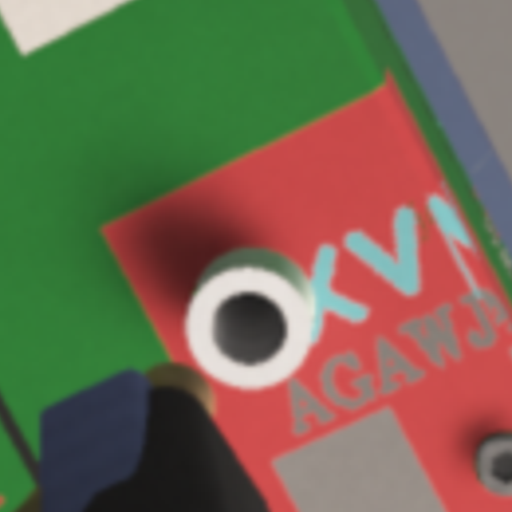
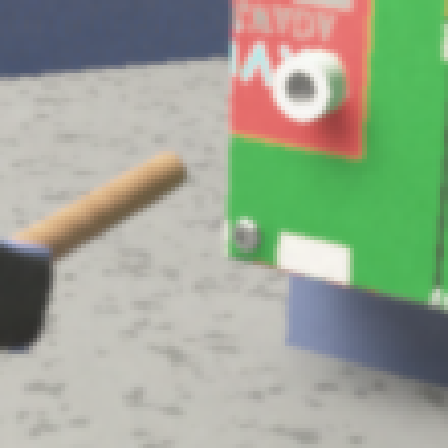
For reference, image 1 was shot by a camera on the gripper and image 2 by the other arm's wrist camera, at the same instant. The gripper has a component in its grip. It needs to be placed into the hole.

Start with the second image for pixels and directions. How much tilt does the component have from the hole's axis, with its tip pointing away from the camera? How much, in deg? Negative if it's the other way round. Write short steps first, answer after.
Tip at (171, 170)
20 mm back along its center line: (84, 221)
If it were straight, that would be at (84, 203)
The difference has a component of 8.0 px away from the camera
At about 5.76 px/mm, that's 8.0 / 5.76 = 1.4 mm
Its back end leans asin(1.4 / 20) = 4° that way, so its tip points toward the camera
Answer: -4

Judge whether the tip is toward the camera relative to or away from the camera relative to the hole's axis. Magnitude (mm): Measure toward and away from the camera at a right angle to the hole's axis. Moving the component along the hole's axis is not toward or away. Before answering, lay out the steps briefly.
The second image: tip at (171, 170), hole at (300, 88)
The first image: tip at (172, 403), hole at (248, 328)
Let g be the gap along the axis, d the offset away from the second image's camera, and s the offset downward in the second image
s ≈ 5.1 mm
In the second image it looks 21.2 mm out along the axis: 0.54 g + 0.84 d - 0.02 s = 21.2
In the first image it looks 6.1 mm out along the axis: 0.29 g - 0.88 d - 0.37 s = 6.1
Solving: g = 35.4 mm, d = 2.6 mm
Answer: 2.6 mm away

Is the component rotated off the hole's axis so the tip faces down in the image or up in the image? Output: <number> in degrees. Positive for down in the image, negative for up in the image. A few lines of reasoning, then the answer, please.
Tip at (171, 170)
20 mm back along its center line: (84, 221)
If it were straight, that would be at (84, 203)
The difference has a component of 17.2 px down in the image
At about 7.52 px/mm, that's 17.2 / 7.52 = 2.3 mm
Its back end leans asin(2.3 / 20) = 7° that way, so its tip points up in the image
Answer: -7

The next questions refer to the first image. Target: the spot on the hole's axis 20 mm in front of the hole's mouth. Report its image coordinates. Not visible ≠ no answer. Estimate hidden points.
(230, 404)

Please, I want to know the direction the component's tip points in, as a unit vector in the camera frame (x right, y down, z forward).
[0.22, -0.09, 0.97]

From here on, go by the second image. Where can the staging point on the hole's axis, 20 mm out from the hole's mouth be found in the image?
(232, 111)

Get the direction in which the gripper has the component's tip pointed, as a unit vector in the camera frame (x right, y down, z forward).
[0.51, -0.30, 0.81]

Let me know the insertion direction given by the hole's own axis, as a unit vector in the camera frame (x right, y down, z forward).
[0.49, -0.17, 0.85]

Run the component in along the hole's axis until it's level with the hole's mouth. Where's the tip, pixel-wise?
(298, 123)

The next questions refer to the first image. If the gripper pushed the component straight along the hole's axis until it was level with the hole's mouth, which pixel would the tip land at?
(216, 267)
